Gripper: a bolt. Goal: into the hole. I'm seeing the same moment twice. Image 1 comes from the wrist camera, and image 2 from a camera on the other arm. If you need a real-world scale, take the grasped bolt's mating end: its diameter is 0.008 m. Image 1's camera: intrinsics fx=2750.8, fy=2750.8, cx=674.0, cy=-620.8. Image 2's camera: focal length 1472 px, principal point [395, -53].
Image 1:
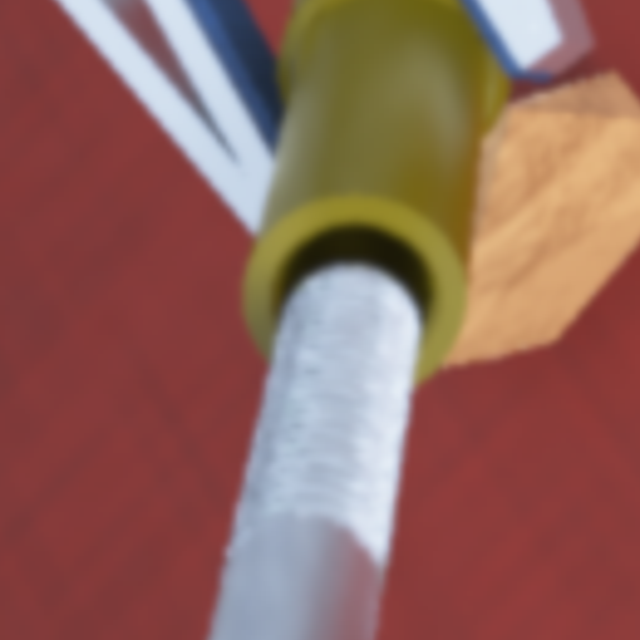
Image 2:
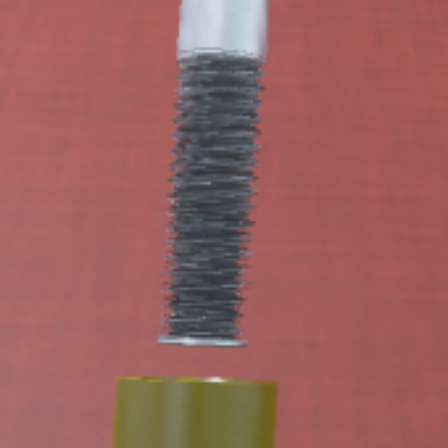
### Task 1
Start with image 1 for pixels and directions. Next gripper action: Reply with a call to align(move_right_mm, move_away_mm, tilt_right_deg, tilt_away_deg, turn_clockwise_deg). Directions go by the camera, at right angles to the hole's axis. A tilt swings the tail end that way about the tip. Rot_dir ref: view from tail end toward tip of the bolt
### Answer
align(0.0, -0.1, 0, 0, 0)
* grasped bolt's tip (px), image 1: [351, 324]
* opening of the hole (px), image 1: [355, 298]
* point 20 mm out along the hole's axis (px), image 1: [320, 499]
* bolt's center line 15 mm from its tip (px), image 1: [323, 475]
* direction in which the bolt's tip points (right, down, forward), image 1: [-0.02, -0.19, 0.98]
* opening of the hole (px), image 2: [198, 379]
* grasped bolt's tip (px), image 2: [201, 346]
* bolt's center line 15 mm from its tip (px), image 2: [214, 165]
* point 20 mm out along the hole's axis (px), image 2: [214, 138]
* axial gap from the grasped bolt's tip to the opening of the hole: 2.7 mm
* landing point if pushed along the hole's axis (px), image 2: [199, 379]
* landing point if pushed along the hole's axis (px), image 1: [355, 300]
